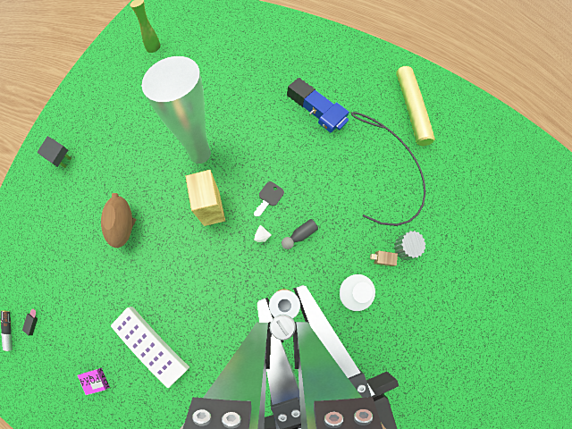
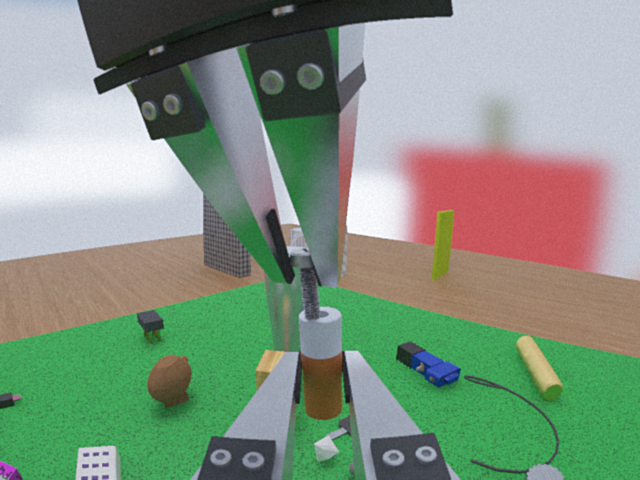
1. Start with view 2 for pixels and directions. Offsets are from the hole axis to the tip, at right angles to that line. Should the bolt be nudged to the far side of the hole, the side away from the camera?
Yes
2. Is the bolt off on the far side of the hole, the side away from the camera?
No
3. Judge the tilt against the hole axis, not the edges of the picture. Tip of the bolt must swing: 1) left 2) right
1
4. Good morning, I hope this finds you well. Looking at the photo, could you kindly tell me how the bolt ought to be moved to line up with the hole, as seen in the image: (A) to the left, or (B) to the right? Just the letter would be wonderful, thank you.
B
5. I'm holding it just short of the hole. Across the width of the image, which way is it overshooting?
To the left.
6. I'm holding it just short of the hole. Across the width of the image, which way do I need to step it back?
To the right.
